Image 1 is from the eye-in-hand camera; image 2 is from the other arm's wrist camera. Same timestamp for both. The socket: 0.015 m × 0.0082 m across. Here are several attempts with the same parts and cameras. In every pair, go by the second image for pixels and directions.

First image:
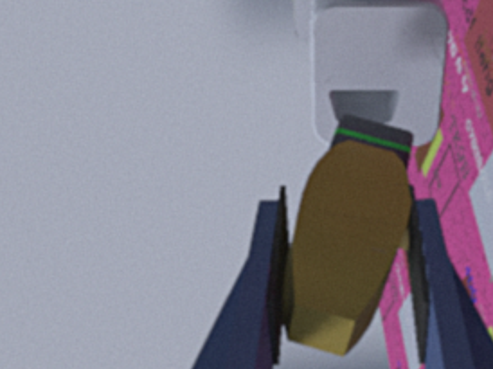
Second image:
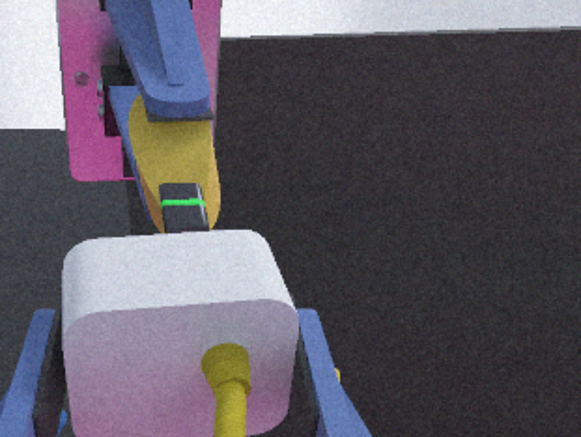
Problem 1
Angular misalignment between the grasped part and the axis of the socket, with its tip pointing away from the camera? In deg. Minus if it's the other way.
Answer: +11
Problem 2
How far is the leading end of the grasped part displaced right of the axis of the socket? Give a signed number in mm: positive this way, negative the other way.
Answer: -1
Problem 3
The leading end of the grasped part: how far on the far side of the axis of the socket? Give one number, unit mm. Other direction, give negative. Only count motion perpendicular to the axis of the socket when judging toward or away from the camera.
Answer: +1
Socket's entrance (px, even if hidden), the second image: (204, 285)
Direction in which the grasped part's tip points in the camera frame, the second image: [0.11, 0.73, -0.68]

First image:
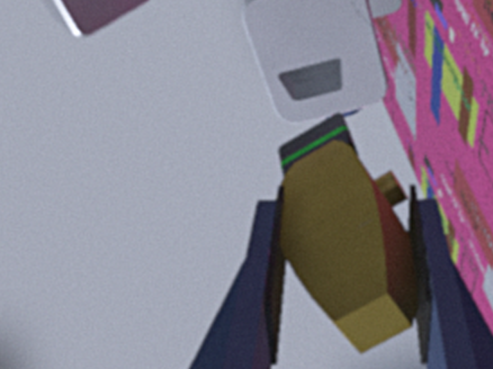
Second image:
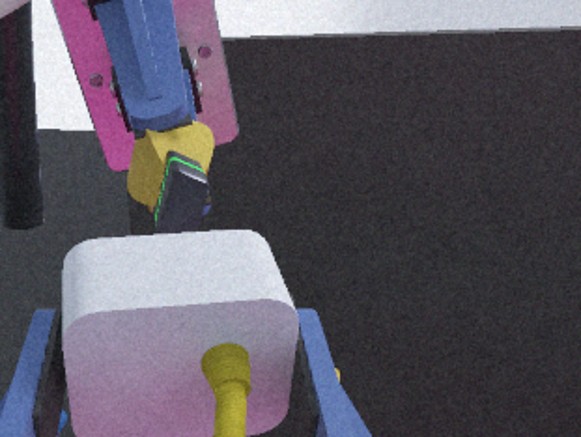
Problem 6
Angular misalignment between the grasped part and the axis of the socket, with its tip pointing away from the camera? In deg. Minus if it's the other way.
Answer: -7
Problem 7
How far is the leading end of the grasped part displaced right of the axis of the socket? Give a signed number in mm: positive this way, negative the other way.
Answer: 0
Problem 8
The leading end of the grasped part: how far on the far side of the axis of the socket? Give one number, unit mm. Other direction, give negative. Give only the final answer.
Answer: 0
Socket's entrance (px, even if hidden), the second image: (204, 285)
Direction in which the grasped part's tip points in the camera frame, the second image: [0.12, 0.48, -0.87]
